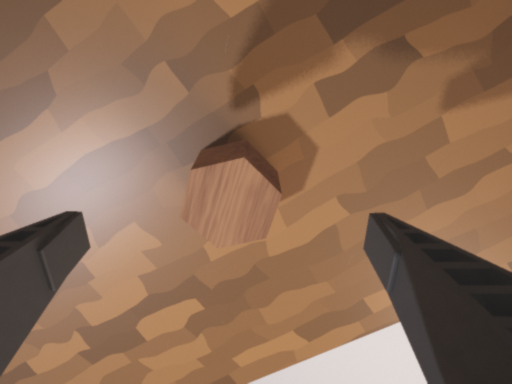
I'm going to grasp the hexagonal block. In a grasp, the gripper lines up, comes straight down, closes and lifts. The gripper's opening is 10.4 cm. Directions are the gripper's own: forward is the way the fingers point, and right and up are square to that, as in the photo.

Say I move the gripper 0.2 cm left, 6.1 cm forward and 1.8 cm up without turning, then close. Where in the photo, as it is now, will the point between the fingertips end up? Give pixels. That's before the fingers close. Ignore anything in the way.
(230, 139)

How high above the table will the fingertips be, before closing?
2.2 cm

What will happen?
A finger catches its edge, and pushes it aside.

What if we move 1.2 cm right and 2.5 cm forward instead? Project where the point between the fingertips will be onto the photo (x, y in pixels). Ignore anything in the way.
(259, 201)
